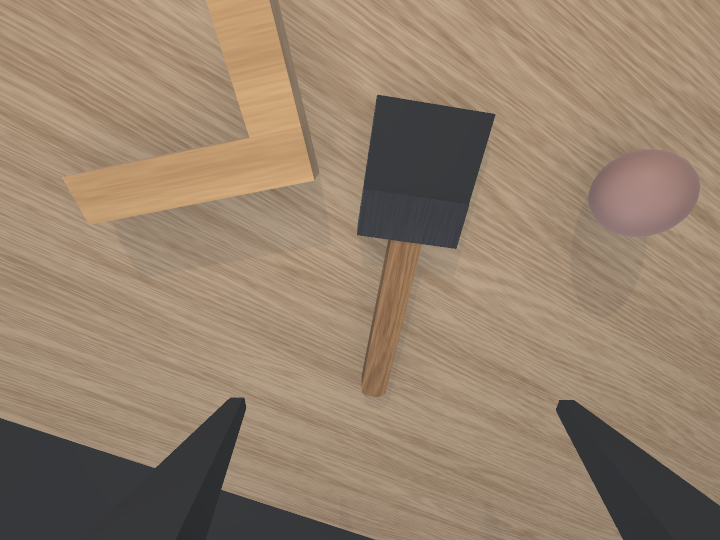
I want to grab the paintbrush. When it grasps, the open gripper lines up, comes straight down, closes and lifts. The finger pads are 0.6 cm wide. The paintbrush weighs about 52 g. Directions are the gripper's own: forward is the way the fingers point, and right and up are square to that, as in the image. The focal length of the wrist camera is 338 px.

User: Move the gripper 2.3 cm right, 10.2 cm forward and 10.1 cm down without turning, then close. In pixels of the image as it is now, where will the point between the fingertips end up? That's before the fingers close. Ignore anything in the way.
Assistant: [409, 390]

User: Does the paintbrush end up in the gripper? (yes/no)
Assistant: no

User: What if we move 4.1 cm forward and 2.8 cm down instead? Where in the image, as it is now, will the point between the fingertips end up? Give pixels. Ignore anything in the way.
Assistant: [389, 377]

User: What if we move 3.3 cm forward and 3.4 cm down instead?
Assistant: [389, 399]

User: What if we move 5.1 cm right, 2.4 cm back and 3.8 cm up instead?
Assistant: [636, 371]

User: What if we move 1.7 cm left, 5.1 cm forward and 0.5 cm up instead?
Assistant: [356, 309]
